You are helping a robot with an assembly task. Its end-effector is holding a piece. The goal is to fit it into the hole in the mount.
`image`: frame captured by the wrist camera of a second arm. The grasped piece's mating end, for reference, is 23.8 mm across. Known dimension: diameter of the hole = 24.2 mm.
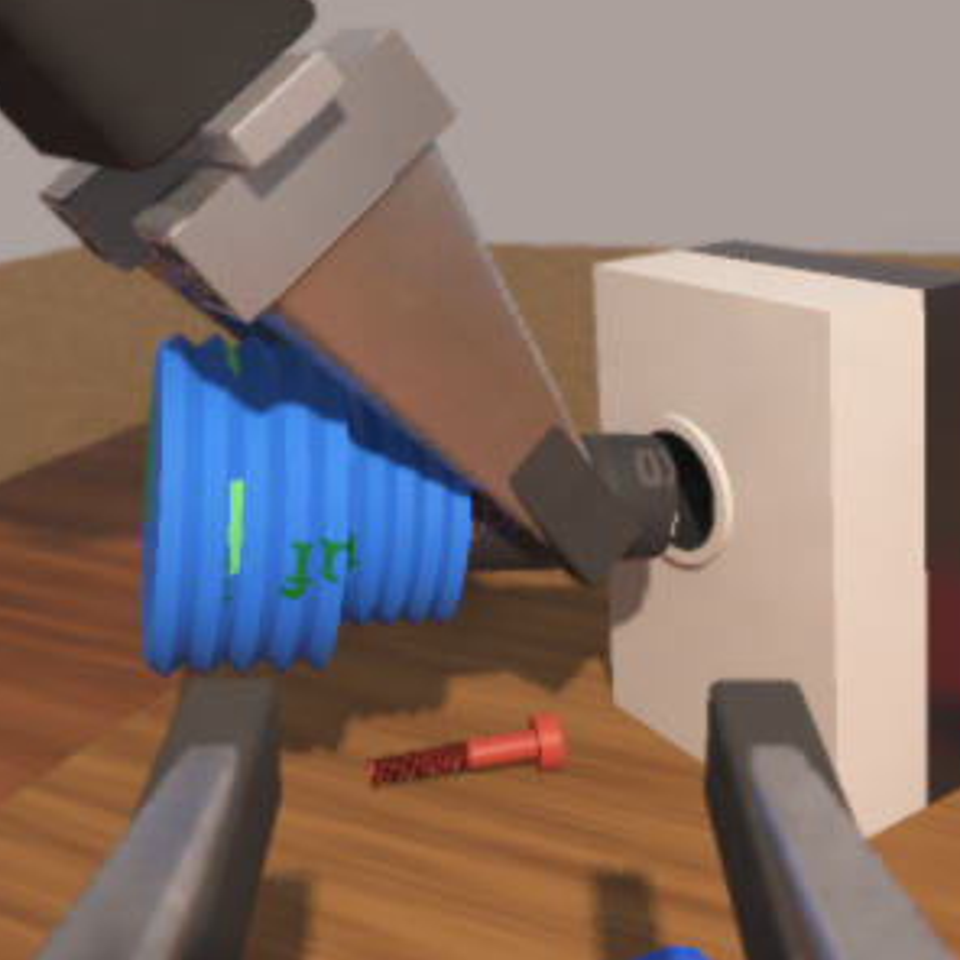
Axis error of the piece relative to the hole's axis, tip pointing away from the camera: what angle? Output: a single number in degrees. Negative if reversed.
-10

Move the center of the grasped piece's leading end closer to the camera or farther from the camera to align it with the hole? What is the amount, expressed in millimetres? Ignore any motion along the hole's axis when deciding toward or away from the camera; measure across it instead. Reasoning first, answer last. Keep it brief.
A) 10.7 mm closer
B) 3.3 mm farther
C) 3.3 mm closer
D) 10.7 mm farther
Tip at (652, 496), hole at (674, 490)
Gap along the axis ≈ 13.2 mm
Pushed straight in, it lands at (704, 480)
Its miss has a component of 32.1 px closer to the camera
Scale that way ≈ 3.01 px/mm
Offset = 32.1 / 3.01 = 10.7 mm
So: D

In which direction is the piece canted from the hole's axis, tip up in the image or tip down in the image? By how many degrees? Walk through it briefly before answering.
Tip at (652, 496)
50 mm back along its center line: (400, 498)
If it were straight, that would be at (427, 564)
The difference has a component of 72.0 px up in the image
At about 5.76 px/mm, that's 72.0 / 5.76 = 12.5 mm
Its tail end leans asin(12.5 / 50) = 14° that way, so its tip points down in the image
So: down, 14°
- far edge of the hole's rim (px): (641, 499)
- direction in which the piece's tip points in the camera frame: [0.95, 0.05, 0.30]
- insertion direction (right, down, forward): [0.84, -0.13, 0.52]
